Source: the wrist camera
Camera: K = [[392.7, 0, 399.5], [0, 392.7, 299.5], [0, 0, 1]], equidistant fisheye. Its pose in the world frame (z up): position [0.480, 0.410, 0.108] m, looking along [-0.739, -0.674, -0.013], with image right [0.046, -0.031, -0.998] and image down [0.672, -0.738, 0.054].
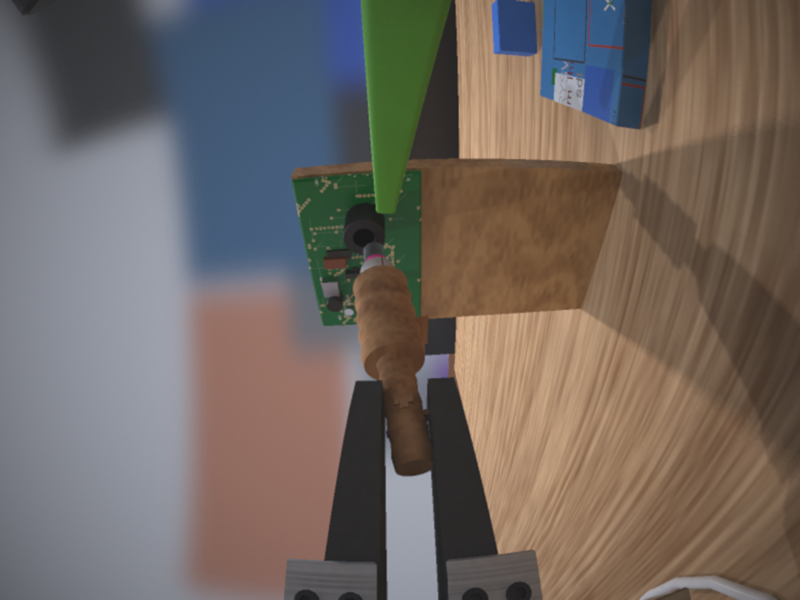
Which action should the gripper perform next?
Swing the held part's back end 6° left, pivoting on its tip. Move the held part 4 mm left and 3 mm toward the camera. Then guide it straight in.

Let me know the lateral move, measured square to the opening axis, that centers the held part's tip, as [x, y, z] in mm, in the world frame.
[0.0, 3.7, 3.7]

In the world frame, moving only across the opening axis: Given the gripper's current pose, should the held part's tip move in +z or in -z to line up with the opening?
+z

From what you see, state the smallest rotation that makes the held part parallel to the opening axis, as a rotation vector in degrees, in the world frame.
[0, -6, 0]

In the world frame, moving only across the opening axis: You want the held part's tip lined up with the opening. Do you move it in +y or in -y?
+y

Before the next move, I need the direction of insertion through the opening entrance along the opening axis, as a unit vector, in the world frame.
[-1.00, 0.00, 0.00]

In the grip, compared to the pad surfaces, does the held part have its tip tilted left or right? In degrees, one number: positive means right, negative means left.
-8

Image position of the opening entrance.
(364, 238)

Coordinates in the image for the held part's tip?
(373, 250)

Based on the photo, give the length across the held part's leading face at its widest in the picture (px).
20

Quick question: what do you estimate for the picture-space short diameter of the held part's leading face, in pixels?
16

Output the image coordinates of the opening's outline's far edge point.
(363, 247)

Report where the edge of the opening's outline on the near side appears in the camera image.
(364, 228)

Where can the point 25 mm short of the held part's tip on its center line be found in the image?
(381, 290)

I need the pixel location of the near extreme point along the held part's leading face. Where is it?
(374, 242)

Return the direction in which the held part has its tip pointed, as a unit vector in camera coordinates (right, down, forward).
[-0.15, -0.66, 0.74]

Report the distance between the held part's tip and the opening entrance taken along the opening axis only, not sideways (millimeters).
4

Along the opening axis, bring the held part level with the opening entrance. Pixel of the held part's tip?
(373, 245)

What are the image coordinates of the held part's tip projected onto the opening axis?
(363, 243)

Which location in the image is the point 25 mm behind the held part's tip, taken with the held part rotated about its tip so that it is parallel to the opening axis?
(373, 292)

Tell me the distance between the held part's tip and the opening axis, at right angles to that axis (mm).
5
